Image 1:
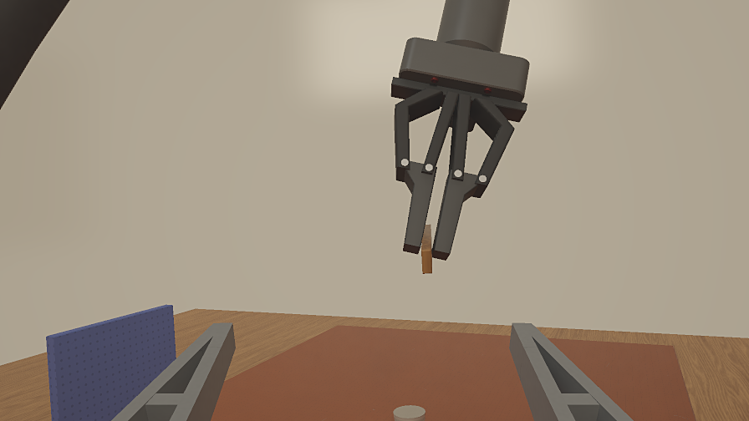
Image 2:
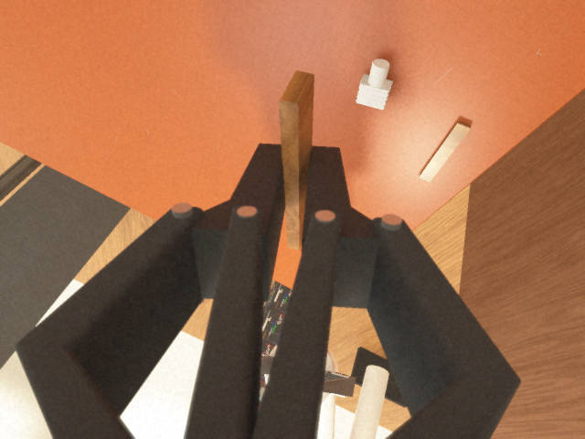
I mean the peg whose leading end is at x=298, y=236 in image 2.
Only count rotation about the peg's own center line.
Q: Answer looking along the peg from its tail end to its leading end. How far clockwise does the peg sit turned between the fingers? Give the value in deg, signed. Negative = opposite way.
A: 15
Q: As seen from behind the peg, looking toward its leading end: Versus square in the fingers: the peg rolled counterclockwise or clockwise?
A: clockwise
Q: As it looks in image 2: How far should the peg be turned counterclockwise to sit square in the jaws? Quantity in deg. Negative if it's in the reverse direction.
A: 15
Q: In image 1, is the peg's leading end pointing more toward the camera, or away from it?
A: toward
